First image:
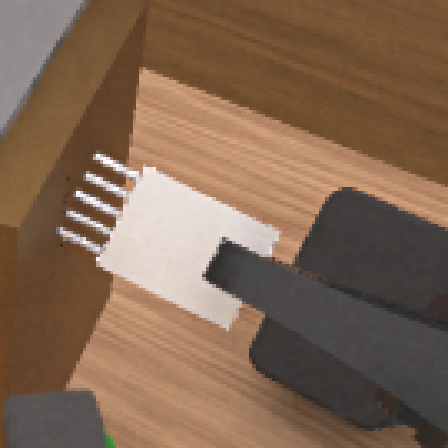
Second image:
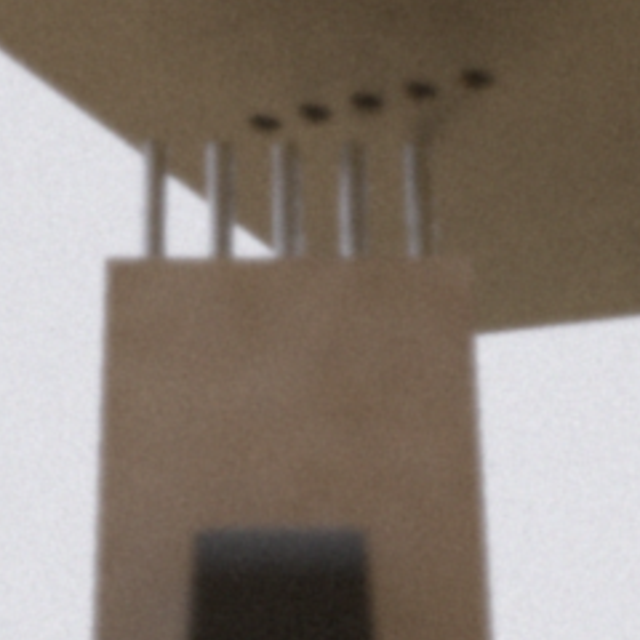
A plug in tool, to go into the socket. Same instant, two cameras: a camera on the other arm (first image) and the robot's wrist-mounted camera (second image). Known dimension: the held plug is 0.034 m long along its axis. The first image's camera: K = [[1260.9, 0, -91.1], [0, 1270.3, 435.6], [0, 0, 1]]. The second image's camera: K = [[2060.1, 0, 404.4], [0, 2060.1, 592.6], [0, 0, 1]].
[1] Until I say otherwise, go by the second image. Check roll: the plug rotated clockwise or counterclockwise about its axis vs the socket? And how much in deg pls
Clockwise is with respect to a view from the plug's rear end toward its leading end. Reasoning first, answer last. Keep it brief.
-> Across its leading end, its midline runs from (143, 147) to (430, 148)
Matched to the socket, that would run from (177, 201) to (405, 90)
So it's rolled about 38° clockwise
So: 38° clockwise
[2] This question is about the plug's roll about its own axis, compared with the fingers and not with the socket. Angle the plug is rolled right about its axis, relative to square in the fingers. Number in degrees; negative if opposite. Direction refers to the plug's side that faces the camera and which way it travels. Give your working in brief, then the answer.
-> Across its leading end, its midline runs from (143, 147) to (430, 148)
Square in the fingers, that would run from (143, 147) to (430, 148)
So it's rolled about 0°
So: 0
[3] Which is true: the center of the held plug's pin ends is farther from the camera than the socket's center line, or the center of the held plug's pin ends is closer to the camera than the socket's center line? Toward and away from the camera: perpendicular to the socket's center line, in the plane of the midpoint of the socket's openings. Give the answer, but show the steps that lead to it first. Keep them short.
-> The second image: leading end at (287, 148), socket at (367, 104)
The first image: leading end at (76, 193), socket at (64, 213)
Let g be the gap along the axis, d the offset away from the second image's camera, and s the offset to the right in the second image
s ≈ -3.6 mm
In the second image it looks 3.2 mm out along the axis: 0.87 g + 0.48 d + 0.01 s = 3.2
In the first image it looks 1.1 mm out along the axis: 0.98 g - 0.21 d - 0.01 s = 1.1
Solving: g = 1.8 mm, d = 3.4 mm
So: Farther
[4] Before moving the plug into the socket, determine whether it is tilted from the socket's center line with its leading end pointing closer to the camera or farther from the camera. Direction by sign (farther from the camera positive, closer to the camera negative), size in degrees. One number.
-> 12
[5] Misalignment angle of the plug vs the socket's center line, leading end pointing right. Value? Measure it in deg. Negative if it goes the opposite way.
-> -11
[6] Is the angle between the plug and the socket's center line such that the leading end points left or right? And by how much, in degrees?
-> 11° left
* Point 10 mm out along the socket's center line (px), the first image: (118, 227)
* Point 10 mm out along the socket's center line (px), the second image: (330, 276)
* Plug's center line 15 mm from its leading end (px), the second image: (290, 387)
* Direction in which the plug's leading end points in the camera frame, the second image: [-0.03, -0.90, 0.44]
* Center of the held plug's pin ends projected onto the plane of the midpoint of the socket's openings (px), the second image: (294, 118)
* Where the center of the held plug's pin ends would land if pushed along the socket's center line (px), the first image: (66, 191)
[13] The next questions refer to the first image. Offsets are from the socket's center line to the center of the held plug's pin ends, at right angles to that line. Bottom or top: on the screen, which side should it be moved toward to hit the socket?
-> bottom
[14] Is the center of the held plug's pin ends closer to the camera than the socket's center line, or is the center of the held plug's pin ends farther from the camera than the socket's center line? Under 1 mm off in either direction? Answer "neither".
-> Closer
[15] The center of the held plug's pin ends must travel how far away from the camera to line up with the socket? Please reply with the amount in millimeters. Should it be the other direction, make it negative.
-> 3.1
